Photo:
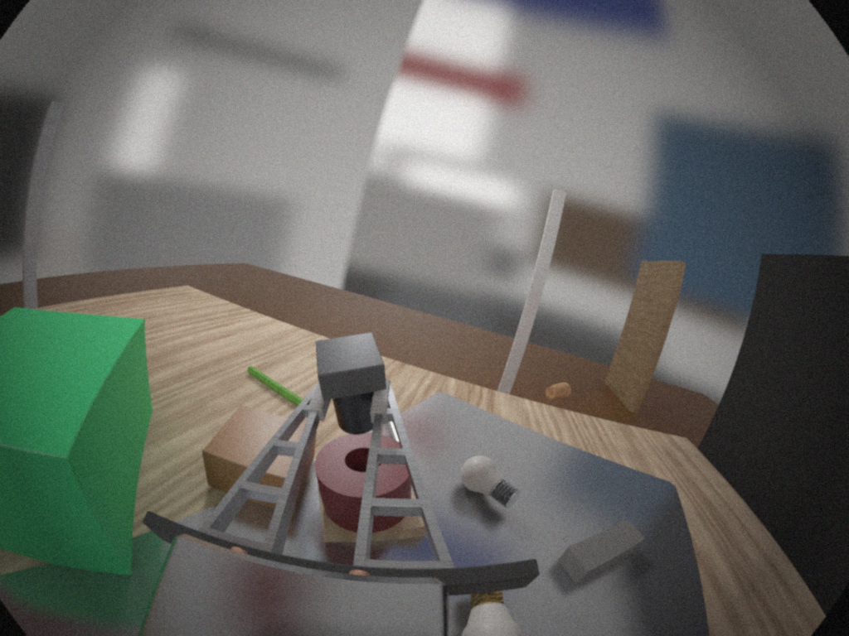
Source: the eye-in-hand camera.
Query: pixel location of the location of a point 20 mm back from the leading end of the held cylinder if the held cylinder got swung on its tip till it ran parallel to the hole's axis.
x=356, y=389
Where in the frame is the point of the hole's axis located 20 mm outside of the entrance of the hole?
x=361, y=433
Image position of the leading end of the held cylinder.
x=358, y=422
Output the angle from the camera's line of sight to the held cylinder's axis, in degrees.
44.2
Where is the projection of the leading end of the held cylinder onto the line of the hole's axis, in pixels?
x=360, y=416
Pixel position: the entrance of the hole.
x=363, y=459
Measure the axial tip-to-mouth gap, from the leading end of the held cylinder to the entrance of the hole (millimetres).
31.7
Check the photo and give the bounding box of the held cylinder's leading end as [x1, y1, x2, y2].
[342, 410, 375, 434]
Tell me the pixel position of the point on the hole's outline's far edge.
x=362, y=447
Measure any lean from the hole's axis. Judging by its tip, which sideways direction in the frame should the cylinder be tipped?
Left
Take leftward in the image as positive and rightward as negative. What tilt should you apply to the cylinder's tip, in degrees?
4.3°
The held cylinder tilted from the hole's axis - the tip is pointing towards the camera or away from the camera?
away
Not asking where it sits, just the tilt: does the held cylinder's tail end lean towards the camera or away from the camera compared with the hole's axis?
towards
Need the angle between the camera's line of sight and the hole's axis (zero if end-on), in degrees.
48.0
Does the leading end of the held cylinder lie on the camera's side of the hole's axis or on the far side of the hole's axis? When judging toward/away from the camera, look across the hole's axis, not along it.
camera's side
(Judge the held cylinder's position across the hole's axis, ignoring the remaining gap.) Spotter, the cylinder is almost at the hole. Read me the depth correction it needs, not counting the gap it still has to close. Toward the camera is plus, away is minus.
-5.2 mm
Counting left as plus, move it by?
-1.2 mm
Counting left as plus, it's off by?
1.2 mm
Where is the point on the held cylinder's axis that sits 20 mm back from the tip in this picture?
x=353, y=393
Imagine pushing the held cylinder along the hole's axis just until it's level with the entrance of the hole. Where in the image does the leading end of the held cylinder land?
x=361, y=465
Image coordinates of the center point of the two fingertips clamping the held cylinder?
x=355, y=383
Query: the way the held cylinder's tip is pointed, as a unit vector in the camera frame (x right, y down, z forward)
[0.00, 0.88, 0.47]
